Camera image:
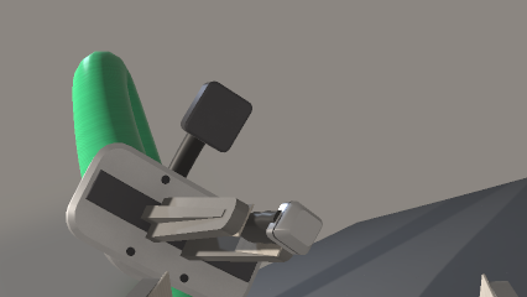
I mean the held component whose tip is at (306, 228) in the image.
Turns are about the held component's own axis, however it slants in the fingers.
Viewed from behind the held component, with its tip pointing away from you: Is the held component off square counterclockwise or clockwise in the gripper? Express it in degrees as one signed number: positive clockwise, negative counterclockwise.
-7
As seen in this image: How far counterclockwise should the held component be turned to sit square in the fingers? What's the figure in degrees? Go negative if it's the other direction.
7
